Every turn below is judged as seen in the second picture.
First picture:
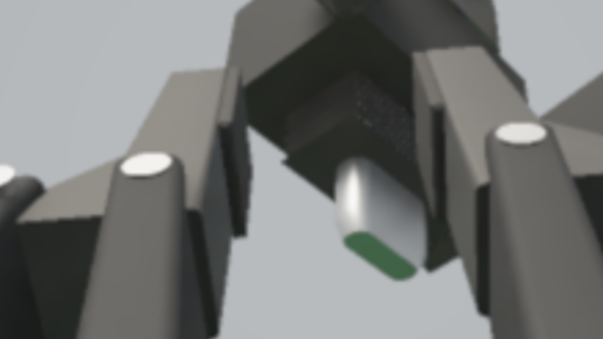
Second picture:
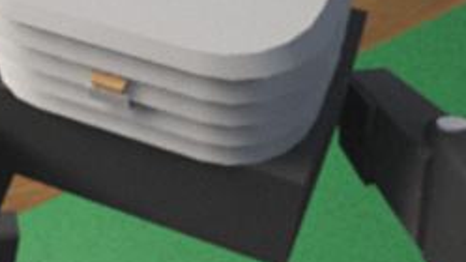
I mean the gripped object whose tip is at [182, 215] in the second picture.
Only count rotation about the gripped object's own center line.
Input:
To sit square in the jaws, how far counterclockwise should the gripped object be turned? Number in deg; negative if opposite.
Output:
+27
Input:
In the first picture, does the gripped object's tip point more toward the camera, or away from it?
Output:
toward
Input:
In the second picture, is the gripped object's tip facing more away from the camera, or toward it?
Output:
away
